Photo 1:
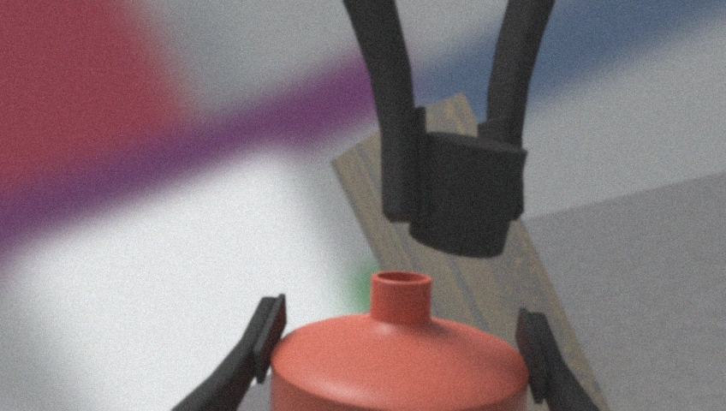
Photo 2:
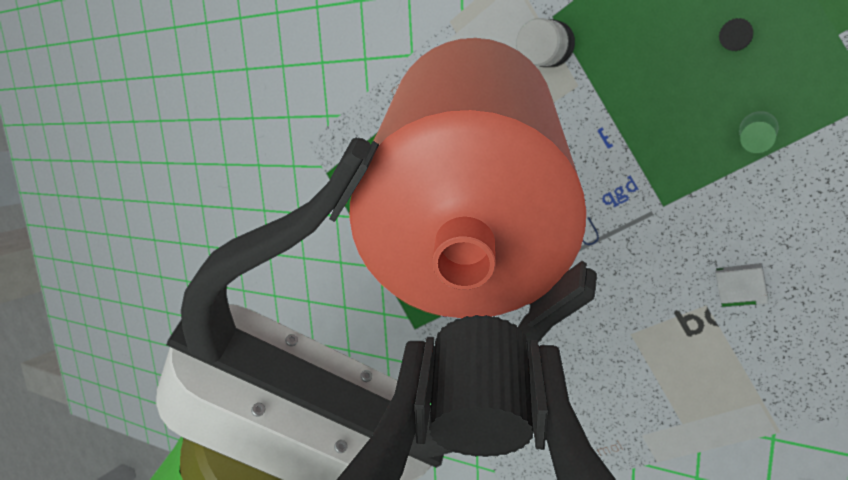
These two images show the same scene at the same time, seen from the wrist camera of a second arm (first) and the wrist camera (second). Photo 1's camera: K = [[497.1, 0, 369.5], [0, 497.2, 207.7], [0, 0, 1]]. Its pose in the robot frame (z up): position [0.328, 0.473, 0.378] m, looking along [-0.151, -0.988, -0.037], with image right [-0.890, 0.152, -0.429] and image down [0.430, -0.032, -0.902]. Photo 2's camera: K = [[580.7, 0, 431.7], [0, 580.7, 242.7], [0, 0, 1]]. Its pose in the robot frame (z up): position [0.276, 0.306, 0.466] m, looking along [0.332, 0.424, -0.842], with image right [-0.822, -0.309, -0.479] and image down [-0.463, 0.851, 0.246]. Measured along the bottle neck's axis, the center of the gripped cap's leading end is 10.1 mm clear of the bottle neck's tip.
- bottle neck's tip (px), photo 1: (401, 276)
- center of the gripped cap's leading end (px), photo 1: (455, 239)
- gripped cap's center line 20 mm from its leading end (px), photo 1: (476, 144)
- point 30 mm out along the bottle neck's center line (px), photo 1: (407, 144)
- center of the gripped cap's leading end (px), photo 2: (481, 343)
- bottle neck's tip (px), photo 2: (463, 264)
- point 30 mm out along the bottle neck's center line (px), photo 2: (458, 357)
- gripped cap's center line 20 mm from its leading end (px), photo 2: (480, 430)
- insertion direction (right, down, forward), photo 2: [0.08, -0.51, 0.86]
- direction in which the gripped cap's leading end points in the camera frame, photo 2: [0.06, -0.70, 0.71]
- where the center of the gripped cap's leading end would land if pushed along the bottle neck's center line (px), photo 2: (481, 314)
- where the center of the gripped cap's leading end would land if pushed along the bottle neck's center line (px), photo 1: (452, 288)
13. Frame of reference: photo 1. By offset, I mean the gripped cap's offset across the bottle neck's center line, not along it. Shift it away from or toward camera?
Away
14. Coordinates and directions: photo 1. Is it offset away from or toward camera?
Toward
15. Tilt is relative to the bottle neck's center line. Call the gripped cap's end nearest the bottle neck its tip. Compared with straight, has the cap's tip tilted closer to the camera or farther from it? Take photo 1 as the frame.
Farther from the camera.
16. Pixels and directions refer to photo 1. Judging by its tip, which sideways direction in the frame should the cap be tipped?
Right
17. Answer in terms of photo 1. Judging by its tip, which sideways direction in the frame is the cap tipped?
Left
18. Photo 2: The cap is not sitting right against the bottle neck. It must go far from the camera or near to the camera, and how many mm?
Near to the camera, by 14 mm.
